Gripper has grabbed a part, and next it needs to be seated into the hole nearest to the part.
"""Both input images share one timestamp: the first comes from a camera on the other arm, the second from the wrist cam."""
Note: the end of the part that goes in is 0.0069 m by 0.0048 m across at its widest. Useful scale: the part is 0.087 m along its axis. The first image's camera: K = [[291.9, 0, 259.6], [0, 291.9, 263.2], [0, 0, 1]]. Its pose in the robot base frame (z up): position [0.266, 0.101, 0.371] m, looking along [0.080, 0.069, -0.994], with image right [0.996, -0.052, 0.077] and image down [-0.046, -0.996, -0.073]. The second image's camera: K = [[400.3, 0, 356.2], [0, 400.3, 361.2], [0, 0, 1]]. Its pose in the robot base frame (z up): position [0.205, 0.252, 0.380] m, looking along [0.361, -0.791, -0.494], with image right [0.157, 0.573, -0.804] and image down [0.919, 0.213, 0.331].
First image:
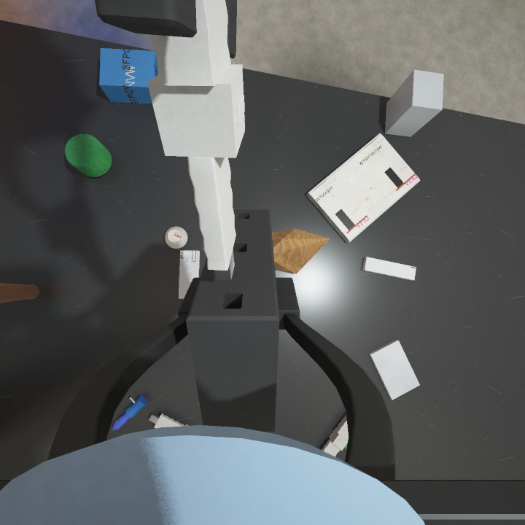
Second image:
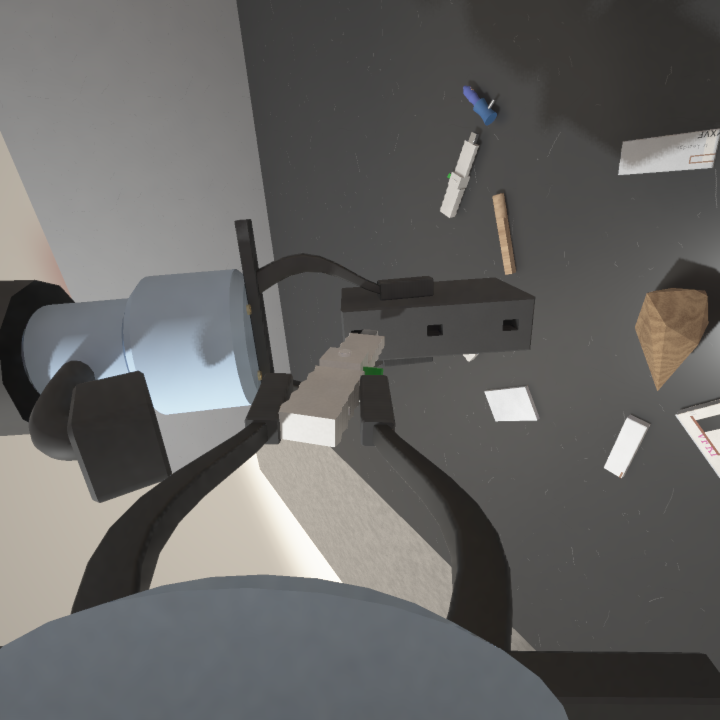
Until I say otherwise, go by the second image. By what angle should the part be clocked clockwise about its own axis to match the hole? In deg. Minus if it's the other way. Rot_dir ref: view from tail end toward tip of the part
-5
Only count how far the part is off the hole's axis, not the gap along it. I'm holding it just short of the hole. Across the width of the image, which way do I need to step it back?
To the left.
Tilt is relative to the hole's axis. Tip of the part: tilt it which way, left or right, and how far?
15° to the left
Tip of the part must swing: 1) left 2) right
1
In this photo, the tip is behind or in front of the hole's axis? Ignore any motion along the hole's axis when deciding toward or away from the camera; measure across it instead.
In front
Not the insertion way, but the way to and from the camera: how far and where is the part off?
2.0 mm too close to the camera
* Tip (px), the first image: [225, 272]
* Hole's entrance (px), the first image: [232, 300]
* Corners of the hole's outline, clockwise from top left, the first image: [224, 293], [242, 293], [241, 308], [222, 308]
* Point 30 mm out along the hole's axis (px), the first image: [227, 208]
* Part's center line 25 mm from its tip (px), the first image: [216, 205]
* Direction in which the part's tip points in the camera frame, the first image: [0.01, 0.71, 0.71]
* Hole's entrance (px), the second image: [359, 335]
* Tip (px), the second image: [370, 334]
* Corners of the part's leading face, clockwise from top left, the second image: [363, 328], [378, 330], [377, 340], [363, 338]
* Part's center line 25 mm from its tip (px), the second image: [358, 352]
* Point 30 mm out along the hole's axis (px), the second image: [361, 357]
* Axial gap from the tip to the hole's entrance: 7.1 mm
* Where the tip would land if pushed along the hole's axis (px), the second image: [369, 330]
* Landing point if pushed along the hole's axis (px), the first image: [226, 291]
